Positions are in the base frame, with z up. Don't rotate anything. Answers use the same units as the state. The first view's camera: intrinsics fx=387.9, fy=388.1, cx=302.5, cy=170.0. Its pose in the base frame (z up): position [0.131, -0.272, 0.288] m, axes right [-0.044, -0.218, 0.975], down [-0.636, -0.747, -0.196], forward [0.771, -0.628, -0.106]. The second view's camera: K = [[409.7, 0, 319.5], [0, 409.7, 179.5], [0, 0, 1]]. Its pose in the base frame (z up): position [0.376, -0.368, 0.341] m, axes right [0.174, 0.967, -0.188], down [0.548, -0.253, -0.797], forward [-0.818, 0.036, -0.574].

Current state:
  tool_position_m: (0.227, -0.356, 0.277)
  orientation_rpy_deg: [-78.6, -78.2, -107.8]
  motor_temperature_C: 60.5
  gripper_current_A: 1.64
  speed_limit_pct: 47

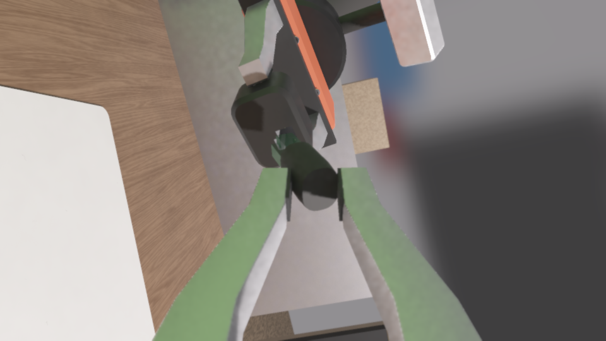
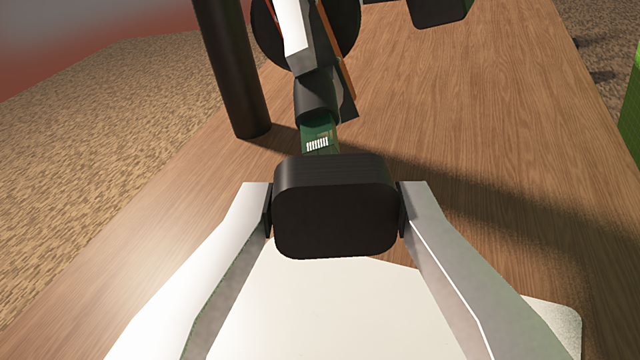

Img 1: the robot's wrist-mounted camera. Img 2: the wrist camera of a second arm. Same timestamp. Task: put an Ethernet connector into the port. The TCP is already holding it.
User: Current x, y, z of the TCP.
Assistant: (0.227, -0.356, 0.277)
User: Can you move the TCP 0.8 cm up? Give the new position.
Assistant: (0.227, -0.356, 0.285)
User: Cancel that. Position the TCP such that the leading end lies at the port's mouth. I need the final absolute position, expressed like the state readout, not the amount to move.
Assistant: (0.239, -0.361, 0.278)
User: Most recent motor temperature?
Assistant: 60.5 C
